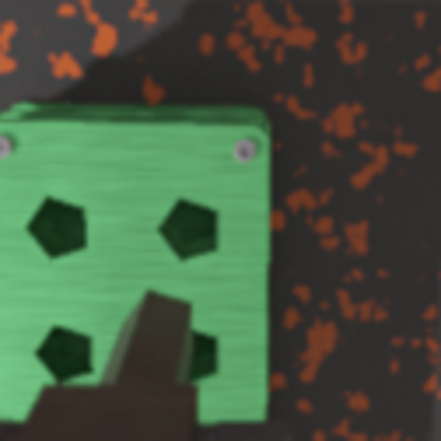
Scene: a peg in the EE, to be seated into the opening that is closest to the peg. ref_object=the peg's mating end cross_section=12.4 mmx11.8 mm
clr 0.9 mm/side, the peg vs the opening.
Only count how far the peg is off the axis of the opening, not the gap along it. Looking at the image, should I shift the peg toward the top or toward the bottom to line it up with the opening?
Shift it toward the top of the image.
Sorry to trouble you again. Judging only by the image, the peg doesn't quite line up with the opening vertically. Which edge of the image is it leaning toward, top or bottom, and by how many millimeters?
Bottom, 1.3 mm
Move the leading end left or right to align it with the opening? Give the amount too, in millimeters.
1.0 mm right
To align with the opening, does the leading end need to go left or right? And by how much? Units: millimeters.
1.0 mm right
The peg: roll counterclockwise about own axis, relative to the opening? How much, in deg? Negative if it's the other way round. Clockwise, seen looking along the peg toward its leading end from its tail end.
0.0
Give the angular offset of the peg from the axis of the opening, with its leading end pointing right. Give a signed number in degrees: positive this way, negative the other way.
0.0
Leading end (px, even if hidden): [161, 323]
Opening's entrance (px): [190, 230]
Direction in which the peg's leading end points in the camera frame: [-0.02, -0.39, 0.92]
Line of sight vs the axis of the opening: 11.7°
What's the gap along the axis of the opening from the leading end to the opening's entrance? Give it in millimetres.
Can't tell exactly when looking along the axis: about 49 to 77 mm. A side view would help.
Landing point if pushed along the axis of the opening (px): [186, 235]
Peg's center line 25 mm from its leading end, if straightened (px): [147, 370]
